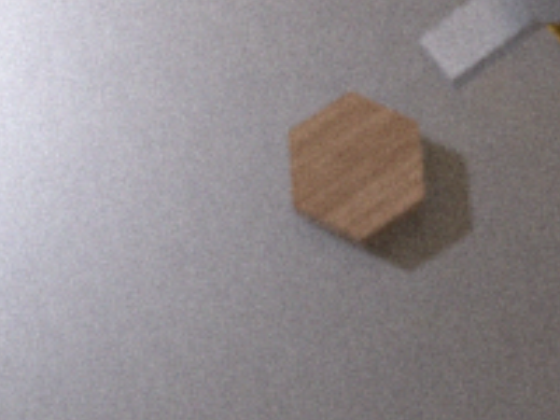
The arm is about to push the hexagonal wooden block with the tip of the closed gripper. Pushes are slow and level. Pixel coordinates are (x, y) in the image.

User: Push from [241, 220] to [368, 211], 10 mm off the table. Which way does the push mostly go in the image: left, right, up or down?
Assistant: right

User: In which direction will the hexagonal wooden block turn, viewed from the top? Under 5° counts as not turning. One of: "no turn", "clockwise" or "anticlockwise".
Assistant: anticlockwise
